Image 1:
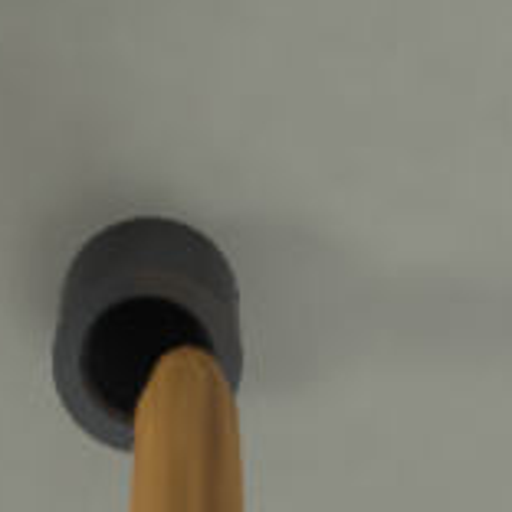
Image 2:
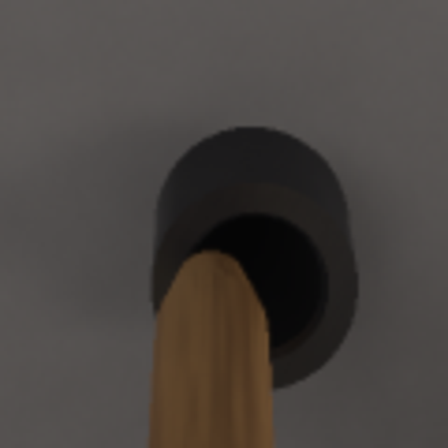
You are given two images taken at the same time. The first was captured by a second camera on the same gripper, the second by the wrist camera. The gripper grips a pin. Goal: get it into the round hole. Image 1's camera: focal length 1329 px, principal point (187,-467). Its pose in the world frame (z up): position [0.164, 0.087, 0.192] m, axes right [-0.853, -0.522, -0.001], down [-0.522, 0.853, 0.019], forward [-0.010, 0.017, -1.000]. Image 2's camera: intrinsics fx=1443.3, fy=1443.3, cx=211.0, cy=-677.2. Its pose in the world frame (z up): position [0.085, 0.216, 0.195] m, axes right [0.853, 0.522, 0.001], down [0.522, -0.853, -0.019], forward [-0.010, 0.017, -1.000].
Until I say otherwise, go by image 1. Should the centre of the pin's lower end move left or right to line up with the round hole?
Left
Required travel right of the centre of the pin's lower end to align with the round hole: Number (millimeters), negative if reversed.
-3.6
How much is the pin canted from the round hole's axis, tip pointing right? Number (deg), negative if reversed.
0
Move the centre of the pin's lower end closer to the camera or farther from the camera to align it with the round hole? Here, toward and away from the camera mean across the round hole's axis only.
Closer
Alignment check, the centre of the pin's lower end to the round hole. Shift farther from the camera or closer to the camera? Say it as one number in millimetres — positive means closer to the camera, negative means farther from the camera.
0.7
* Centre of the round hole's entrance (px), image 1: (147,361)
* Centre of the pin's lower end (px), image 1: (187,380)
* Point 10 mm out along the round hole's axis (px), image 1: (143,441)
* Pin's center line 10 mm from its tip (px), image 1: (187,462)
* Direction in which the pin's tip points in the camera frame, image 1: [0.00, -0.02, 1.00]
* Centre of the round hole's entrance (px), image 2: (254,287)
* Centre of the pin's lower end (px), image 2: (211,288)
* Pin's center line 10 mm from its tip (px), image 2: (211,377)
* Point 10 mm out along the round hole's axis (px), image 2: (258,374)
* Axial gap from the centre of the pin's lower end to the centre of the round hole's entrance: 1.4 mm
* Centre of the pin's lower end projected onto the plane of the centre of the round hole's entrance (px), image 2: (211,277)
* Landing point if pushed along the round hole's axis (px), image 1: (187,370)
